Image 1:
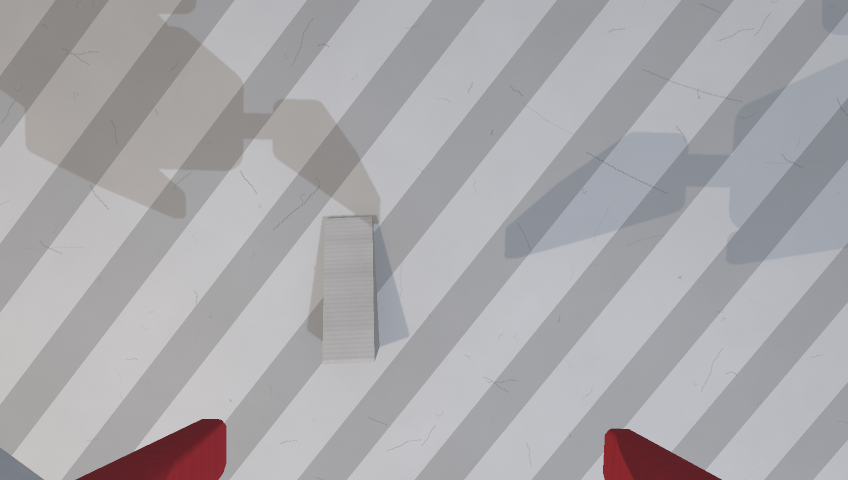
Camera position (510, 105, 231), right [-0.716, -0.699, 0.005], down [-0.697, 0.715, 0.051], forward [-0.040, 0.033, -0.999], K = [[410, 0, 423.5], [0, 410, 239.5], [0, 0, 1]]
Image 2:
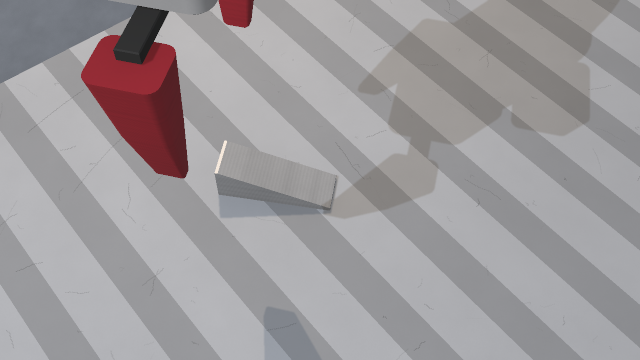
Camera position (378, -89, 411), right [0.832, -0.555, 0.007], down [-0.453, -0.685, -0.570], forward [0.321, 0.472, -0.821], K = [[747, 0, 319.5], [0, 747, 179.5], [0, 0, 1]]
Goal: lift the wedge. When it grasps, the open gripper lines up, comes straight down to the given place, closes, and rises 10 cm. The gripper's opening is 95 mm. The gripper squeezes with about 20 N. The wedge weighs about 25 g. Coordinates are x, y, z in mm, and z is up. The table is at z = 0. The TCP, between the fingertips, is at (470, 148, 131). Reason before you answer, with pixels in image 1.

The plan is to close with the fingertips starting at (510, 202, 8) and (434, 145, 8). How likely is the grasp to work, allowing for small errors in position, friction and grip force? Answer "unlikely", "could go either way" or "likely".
Open fingertips: (298, 343) and (469, 366)
Their height above the table: 8 mm
Way in: clear.
The fingers overlap it by 17 mm from their tips.
They meet a corner or a slope.
That's too steep for friction to hold.
Answer: unlikely
